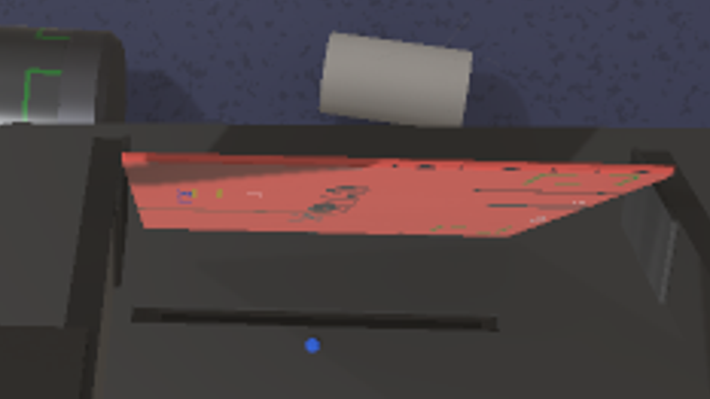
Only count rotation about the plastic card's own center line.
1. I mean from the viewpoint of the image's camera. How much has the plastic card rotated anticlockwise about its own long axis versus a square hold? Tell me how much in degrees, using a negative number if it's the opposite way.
0.0
